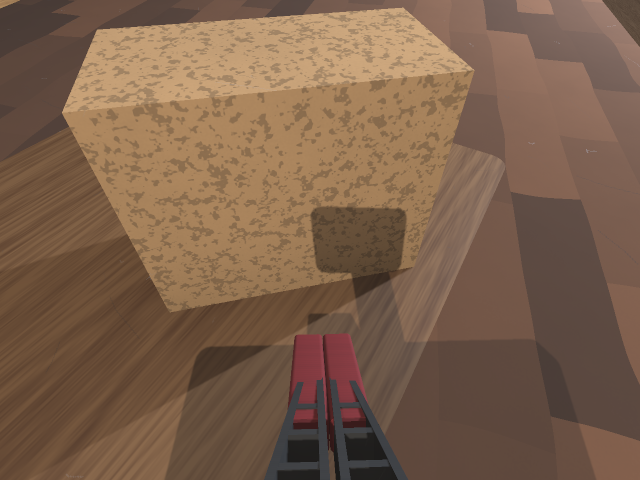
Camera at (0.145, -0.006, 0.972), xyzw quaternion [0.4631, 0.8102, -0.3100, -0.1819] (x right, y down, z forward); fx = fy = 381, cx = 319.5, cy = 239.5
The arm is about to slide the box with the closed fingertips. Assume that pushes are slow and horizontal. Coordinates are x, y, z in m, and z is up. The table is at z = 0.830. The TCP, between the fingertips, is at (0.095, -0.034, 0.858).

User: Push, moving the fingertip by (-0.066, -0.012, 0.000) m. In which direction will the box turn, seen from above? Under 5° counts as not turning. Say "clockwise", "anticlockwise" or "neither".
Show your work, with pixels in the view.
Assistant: The push goes from (322, 345) to (374, 210).
In the view, it goes mostly up.
The center of mass is at (280, 167). Projected to the push's height, it's at (283, 200).
The push's line passes right of the center of mass.
Pushing up, right of the center of mass, turns it counterclockwise.
Answer: anticlockwise

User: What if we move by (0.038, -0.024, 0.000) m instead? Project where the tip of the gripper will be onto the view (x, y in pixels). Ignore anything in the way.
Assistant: (184, 411)

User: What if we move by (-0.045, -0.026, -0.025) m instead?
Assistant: (322, 265)

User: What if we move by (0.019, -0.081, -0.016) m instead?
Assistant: (120, 306)

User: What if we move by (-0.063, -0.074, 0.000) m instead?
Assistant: (256, 168)
